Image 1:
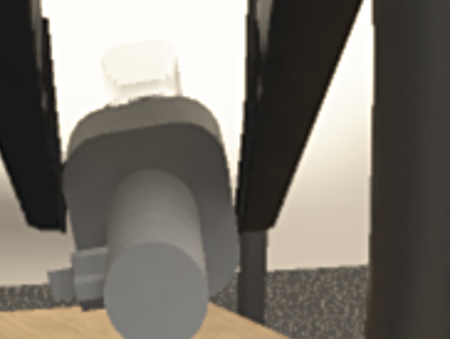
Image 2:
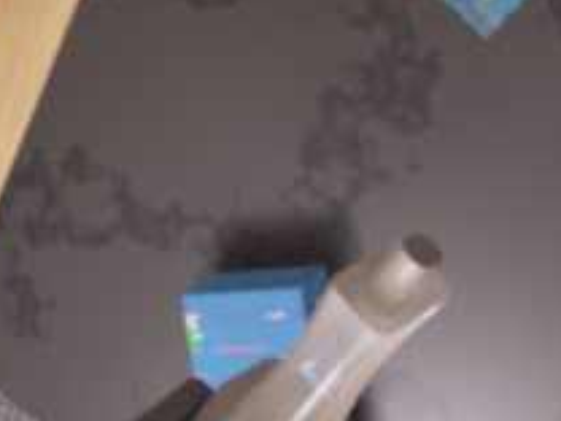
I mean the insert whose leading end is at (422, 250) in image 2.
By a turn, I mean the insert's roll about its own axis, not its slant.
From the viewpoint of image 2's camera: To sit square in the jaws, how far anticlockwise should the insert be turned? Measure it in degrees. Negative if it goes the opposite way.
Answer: 9

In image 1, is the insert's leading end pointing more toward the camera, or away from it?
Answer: Away
